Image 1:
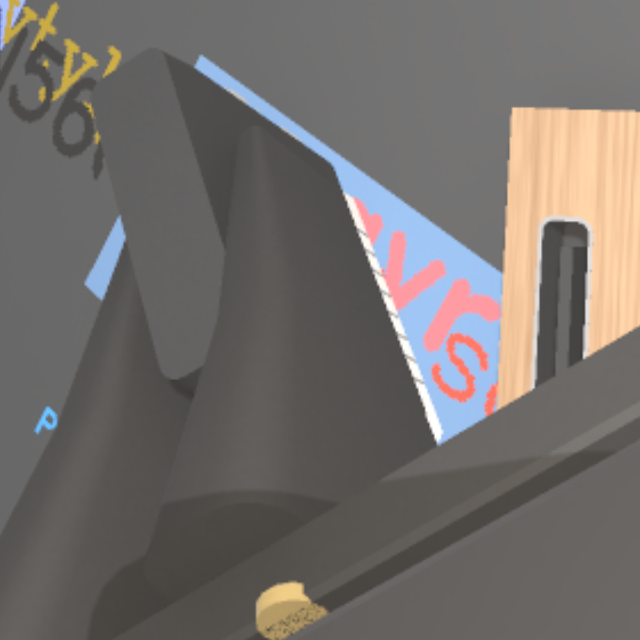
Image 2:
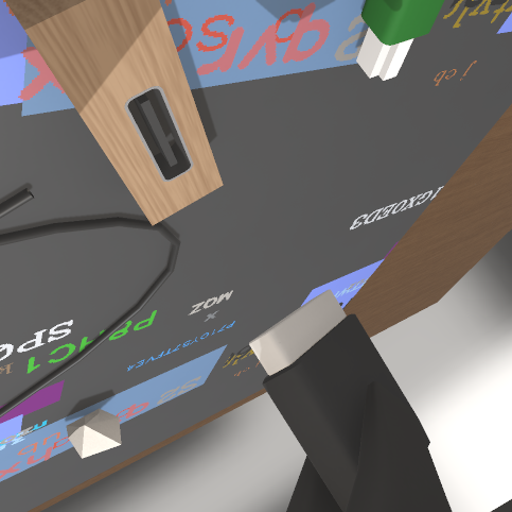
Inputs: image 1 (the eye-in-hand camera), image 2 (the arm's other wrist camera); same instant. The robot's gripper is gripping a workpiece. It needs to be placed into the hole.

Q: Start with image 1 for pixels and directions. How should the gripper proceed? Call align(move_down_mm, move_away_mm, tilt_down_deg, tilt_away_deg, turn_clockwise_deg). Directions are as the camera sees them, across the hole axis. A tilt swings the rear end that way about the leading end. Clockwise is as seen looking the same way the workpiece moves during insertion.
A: align(4.8, -1.6, 16, 4, 35)
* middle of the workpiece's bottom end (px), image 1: (373, 320)
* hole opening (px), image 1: (560, 340)
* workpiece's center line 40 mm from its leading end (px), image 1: (188, 216)
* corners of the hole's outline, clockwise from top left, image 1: (543, 219), (589, 223), (578, 467), (531, 458)
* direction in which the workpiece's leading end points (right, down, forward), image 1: [0.51, 0.43, 0.75]
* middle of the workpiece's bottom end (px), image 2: (292, 313)
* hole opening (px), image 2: (162, 138)
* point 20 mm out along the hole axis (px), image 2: (209, 208)
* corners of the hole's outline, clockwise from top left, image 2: (125, 102), (157, 85), (192, 167), (166, 181)
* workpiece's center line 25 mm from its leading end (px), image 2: (352, 409)
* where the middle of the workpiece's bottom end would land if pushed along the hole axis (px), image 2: (176, 143)
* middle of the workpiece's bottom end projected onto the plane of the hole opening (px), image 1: (545, 308)
